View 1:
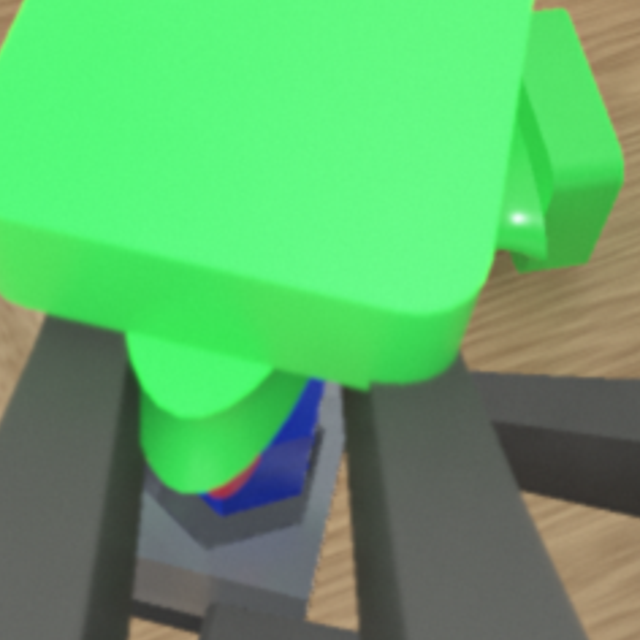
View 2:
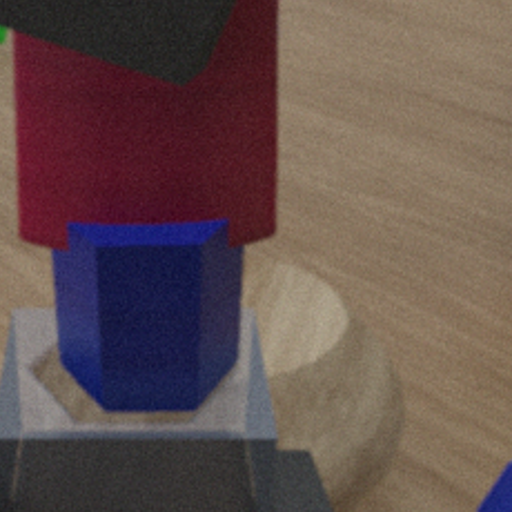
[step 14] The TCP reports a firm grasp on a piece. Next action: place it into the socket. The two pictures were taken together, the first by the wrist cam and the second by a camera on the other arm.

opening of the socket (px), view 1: (232, 455)
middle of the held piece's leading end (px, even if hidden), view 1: (242, 442)
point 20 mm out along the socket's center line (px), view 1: (233, 380)
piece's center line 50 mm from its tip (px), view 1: (257, 225)
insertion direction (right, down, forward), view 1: [-0.05, 0.61, 0.79]
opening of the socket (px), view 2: (133, 367)
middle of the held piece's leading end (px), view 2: (149, 368)
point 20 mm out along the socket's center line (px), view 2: (133, 192)
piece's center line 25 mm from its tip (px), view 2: (146, 143)
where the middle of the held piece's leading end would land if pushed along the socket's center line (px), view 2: (149, 371)
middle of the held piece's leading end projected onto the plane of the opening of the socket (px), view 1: (242, 443)
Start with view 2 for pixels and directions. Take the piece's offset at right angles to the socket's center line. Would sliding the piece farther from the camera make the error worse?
No
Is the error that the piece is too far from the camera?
No
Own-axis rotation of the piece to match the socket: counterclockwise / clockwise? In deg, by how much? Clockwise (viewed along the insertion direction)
0°
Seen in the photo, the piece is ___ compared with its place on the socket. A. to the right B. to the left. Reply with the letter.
A
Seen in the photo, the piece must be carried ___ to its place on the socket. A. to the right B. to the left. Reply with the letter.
B
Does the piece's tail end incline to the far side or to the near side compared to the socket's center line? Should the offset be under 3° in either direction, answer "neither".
neither
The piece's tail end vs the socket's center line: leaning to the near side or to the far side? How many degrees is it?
near side, 1°
